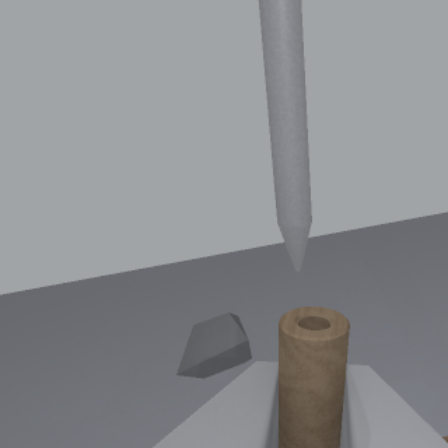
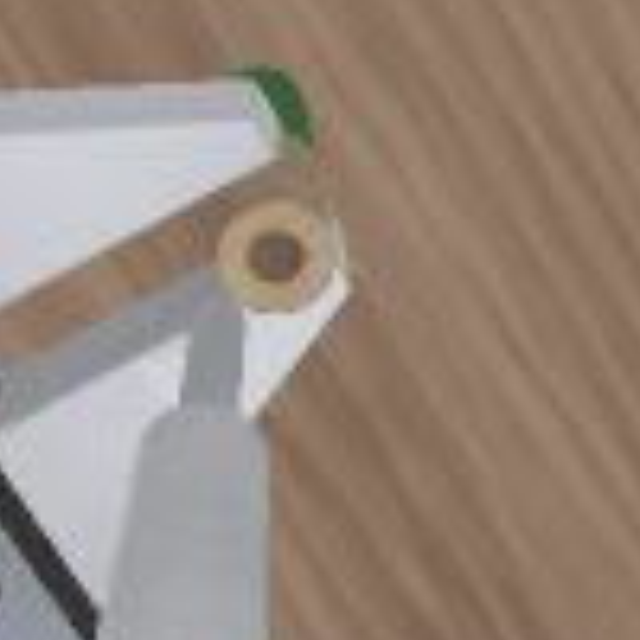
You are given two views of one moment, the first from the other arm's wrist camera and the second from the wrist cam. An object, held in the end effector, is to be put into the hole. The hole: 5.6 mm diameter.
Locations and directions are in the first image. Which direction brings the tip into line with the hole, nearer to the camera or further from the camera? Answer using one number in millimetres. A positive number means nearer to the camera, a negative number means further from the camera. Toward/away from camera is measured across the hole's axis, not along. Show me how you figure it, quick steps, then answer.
The first image: tip at [298, 270], hole at [314, 320]
The second image: tip at [221, 299], hole at [276, 260]
Let g be the gap along the axis, d the offset away from the first image's camera, and s the offset to the right in the first image
s ≈ -2.9 mm
In the first image it looks 7.2 mm out along the axis: 0.89 g + 0.46 d + 0.01 s = 7.2
In the second image it looks -5.6 mm across the axis (right is positive): 0.91 d + 0.41 s = -5.6
Solving: g = 10.6 mm, d = -4.8 mm
=> -4.8
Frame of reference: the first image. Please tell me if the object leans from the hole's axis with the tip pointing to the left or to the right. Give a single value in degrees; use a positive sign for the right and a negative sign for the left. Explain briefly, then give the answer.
Tip at [298, 270]
20 mm back along its center line: [288, 123]
If it were straight, that would be at [301, 124]
The difference has a component of 13.1 px to the left
At about 7.84 px/mm, that's 13.1 / 7.84 = 1.7 mm
Its back end leans asin(1.7 / 20) = 5° that way, so its tip points to the right
=> 5
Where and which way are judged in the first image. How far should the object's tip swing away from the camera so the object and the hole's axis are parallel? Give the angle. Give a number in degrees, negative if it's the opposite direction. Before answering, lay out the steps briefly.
If it were straight, the object would be seen about 70° from end-on
It's seen about 70° from end-on
Its back end leans 70 - 70 = 0°
=> 0
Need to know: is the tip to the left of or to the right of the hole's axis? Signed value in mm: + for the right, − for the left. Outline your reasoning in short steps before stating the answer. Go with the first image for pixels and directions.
Tip at [298, 270], hole at [314, 320]
Gap along the axis ≈ 10.7 mm
Pushed straight in, it lands at [296, 334]
Its miss has a component of 17.5 px to the left
Scale that way ≈ 6.06 px/mm
Offset = 17.5 / 6.06 = 2.9 mm
=> -2.9
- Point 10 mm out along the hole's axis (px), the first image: [316, 265]
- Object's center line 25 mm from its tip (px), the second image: [210, 393]
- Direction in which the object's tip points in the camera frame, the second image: [0.05, -0.31, 0.95]
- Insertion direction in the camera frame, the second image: [0.01, -0.38, 0.93]
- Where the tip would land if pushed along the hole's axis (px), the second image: [220, 260]
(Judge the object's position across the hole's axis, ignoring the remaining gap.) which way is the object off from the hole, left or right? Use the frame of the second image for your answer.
left
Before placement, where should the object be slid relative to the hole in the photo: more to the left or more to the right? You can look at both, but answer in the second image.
It should be slid more to the right.
